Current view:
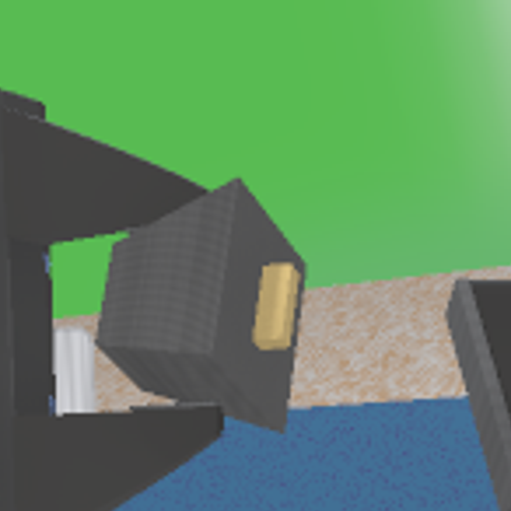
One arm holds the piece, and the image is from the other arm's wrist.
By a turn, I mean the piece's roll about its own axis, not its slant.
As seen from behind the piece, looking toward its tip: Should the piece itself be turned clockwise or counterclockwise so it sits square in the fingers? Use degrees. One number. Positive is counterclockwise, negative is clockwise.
-23.3

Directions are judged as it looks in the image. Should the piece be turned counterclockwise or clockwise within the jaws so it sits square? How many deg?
counterclockwise, 23.3 degrees
